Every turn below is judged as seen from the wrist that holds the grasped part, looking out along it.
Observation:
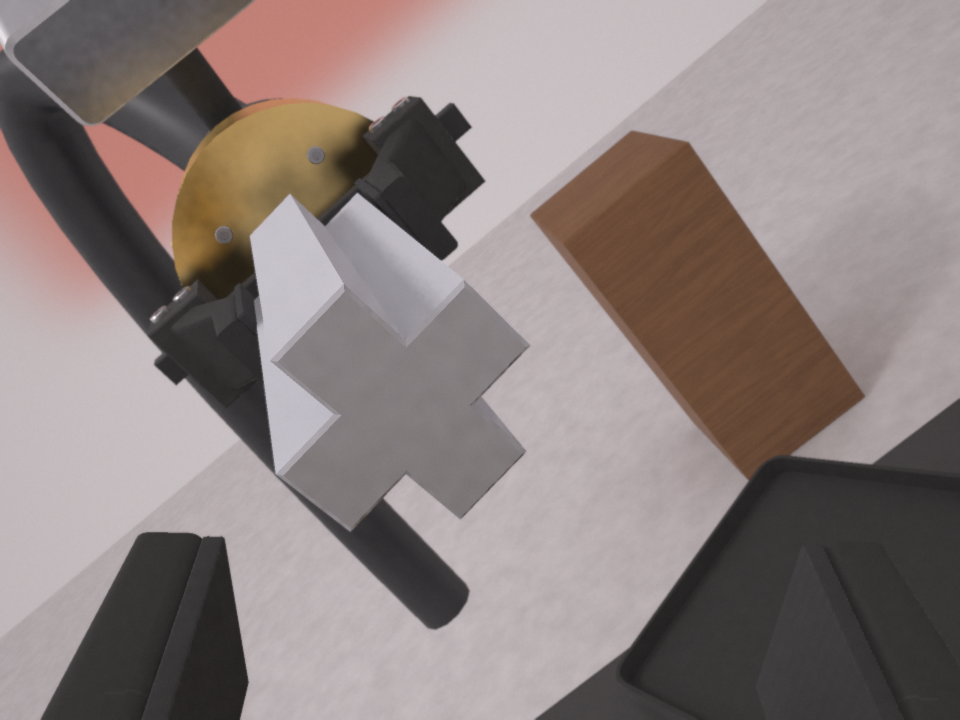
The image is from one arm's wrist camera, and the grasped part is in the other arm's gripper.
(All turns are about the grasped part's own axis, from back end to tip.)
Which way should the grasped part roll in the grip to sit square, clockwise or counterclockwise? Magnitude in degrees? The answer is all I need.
5° counterclockwise
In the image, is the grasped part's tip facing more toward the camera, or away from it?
toward
